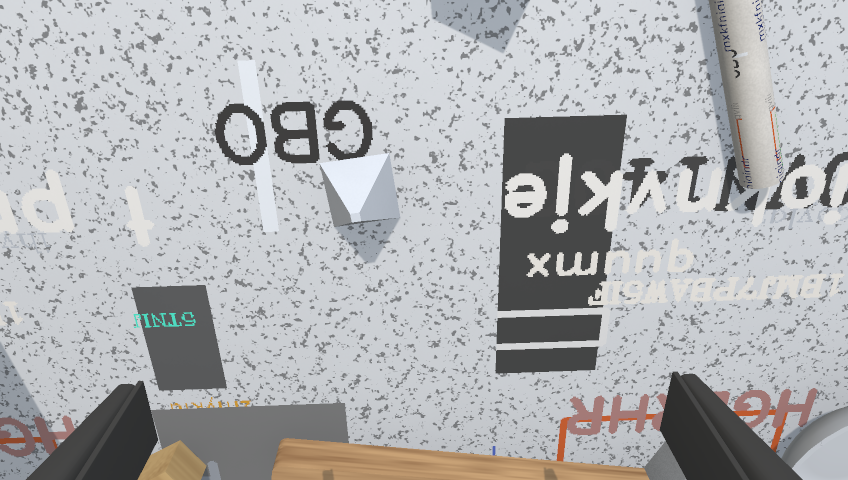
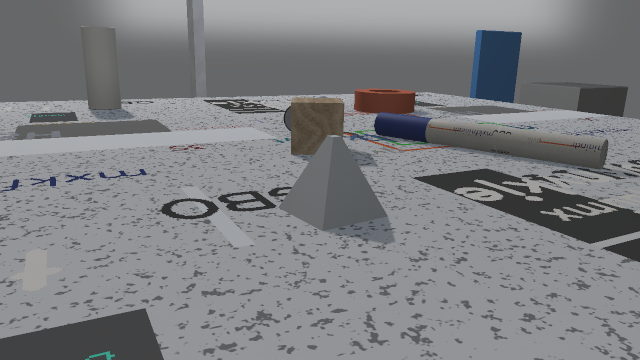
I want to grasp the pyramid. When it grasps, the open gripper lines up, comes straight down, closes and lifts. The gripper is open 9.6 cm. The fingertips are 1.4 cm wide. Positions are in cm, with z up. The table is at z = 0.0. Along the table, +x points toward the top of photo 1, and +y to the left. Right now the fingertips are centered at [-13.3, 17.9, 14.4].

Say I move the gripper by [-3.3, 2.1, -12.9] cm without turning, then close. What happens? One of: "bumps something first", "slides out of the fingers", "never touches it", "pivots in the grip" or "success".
never touches it

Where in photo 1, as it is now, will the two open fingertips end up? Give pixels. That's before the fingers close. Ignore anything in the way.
[239, 254] and [475, 251]

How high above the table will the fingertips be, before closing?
1.5 cm

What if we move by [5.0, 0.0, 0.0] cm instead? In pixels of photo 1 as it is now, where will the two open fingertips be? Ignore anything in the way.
[85, 148] and [722, 143]

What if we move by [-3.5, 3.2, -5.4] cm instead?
[136, 379] and [464, 373]
